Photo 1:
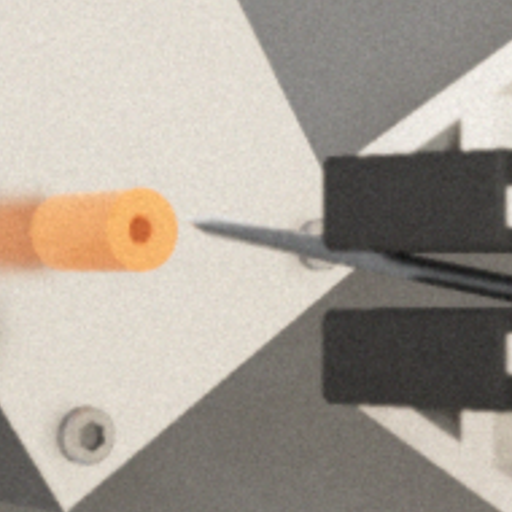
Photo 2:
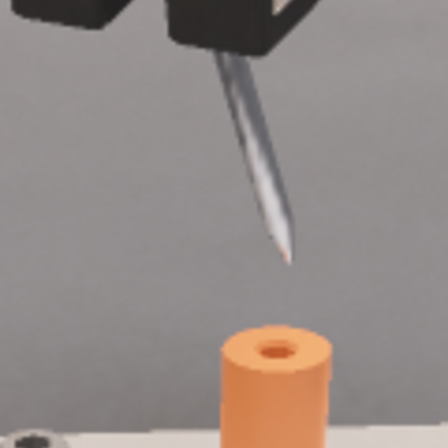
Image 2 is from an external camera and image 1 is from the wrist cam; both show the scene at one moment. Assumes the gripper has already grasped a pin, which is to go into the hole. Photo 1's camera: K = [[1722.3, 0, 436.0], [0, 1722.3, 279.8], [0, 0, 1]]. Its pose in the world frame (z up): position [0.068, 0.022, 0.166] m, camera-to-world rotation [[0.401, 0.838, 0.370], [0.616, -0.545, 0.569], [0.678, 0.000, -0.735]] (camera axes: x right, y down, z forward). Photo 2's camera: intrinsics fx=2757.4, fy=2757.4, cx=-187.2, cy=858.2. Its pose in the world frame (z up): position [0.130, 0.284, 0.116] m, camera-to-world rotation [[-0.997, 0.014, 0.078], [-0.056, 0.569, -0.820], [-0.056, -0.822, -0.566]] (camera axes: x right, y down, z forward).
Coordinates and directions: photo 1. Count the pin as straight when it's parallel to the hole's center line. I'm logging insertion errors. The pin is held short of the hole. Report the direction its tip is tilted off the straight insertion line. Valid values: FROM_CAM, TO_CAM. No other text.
TO_CAM
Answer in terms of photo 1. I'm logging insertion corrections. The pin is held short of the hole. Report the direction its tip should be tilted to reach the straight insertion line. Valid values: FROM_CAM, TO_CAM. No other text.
FROM_CAM
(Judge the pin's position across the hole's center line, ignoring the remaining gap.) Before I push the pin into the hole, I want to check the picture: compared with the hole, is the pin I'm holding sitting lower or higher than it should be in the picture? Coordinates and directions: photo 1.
higher
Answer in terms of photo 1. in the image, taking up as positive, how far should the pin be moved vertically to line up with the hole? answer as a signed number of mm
-0.8 mm
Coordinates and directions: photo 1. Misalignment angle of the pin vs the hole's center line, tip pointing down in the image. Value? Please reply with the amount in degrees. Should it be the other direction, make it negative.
-11
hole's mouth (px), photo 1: (142, 229)
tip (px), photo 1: (185, 219)
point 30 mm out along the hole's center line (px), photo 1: (353, 221)
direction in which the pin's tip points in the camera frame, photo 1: [-0.84, -0.18, 0.52]
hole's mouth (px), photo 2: (276, 348)
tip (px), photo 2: (290, 261)
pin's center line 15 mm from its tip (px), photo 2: (235, 74)
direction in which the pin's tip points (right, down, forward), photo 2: [0.35, 0.71, 0.61]
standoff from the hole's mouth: 6.8 mm
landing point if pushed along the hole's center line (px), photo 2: (286, 350)
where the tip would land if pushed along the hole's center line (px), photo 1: (142, 221)
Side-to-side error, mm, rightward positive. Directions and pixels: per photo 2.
0.7 mm
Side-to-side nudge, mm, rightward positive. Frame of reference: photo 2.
-0.7 mm
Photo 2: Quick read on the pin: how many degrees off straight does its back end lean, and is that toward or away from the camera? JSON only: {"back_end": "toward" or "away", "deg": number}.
{"back_end": "toward", "deg": 9}
